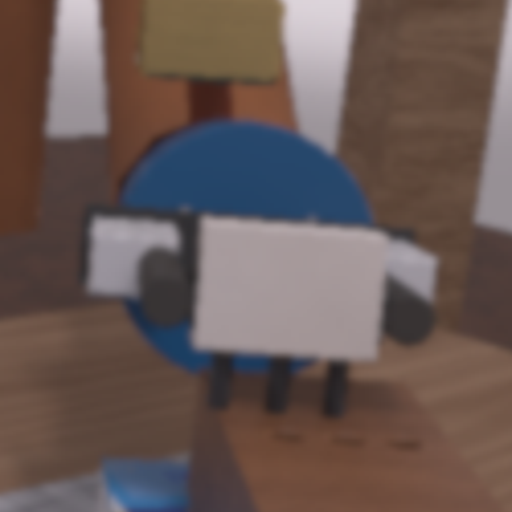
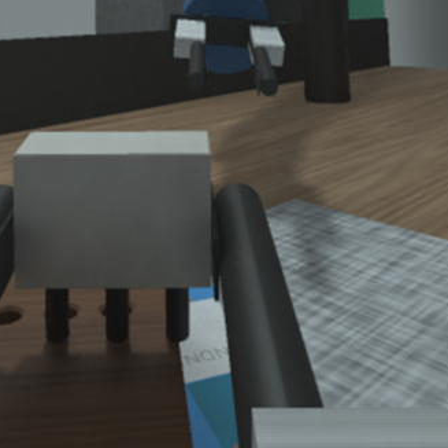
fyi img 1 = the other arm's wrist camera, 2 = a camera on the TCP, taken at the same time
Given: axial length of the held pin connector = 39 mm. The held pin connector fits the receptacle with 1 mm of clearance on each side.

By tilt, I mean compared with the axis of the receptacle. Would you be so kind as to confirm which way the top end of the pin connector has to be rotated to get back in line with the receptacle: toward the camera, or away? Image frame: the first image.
Toward
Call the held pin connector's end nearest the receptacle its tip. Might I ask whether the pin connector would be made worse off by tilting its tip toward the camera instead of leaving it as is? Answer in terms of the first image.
Yes
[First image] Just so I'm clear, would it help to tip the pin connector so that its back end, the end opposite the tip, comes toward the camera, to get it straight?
Yes
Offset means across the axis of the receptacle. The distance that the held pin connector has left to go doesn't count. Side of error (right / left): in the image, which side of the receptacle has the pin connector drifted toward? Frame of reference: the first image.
Left
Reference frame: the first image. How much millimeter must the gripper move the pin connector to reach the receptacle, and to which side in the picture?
14.9 mm to the right
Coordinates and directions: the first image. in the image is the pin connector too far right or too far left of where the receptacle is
too far left
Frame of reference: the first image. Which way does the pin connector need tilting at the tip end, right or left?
Left
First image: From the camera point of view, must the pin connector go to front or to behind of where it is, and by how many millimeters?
To front, 9.1 mm
